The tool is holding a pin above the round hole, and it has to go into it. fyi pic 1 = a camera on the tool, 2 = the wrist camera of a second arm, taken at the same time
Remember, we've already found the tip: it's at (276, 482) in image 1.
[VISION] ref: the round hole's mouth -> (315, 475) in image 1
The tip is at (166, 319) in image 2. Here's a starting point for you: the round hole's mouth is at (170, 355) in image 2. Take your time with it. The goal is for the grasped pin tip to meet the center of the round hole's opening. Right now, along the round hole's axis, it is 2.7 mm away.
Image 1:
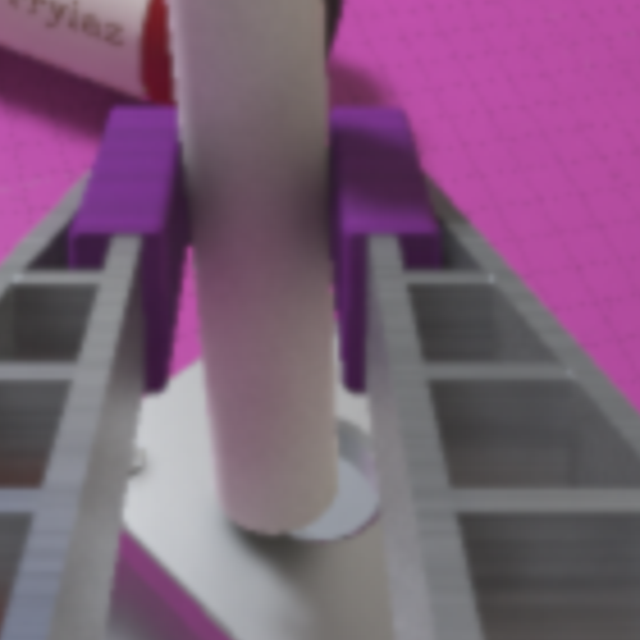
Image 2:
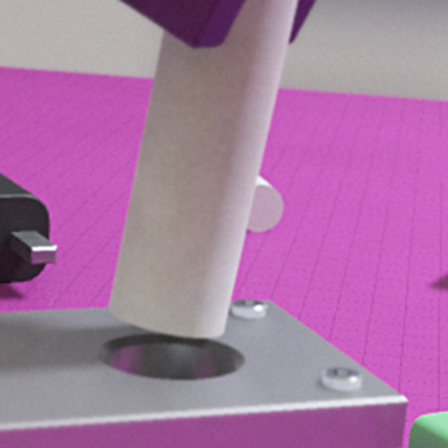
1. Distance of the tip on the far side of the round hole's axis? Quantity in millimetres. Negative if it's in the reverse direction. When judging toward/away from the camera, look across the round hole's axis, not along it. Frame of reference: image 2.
5.6
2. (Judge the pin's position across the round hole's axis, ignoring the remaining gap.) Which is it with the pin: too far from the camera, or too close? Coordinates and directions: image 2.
Too far from the camera, 5.6 mm.
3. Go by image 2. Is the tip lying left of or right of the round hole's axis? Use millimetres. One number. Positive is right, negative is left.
-0.8
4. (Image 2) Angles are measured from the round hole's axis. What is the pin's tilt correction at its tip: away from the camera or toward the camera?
The tip needs 3° away from the camera.
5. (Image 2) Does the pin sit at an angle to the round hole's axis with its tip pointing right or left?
Left
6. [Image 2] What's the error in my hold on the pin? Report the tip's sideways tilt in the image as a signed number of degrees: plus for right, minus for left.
-8°
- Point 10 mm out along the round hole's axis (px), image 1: (323, 420)
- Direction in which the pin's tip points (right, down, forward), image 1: [0.04, 0.85, 0.52]
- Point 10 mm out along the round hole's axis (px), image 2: (175, 271)
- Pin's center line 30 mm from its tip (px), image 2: (219, 63)
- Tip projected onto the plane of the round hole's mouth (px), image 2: (164, 340)
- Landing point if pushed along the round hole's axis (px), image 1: (274, 496)
